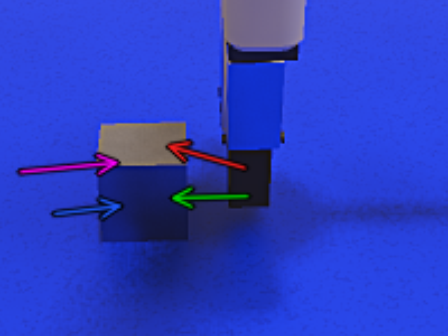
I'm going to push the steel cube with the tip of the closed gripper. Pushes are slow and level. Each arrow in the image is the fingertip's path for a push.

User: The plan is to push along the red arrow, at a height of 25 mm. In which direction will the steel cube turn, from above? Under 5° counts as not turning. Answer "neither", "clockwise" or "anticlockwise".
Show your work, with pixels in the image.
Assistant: The push goes from (244, 167) to (170, 146).
In the image, it goes mostly left.
The center of mass is at (144, 181). Projected to the push's height, it's at (143, 168).
The push's line passes above the center of mass.
Pushing left, above the center of mass, turns it counterclockwise.
Answer: anticlockwise
